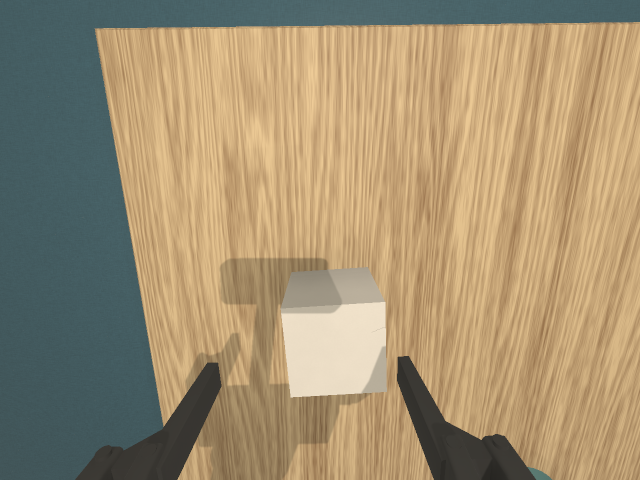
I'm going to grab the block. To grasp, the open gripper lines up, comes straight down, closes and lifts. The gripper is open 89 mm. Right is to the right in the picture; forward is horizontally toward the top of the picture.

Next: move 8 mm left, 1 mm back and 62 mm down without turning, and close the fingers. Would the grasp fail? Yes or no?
Yes

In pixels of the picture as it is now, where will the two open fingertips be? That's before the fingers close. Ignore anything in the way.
[239, 314] and [363, 310]

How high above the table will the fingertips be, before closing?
17 mm
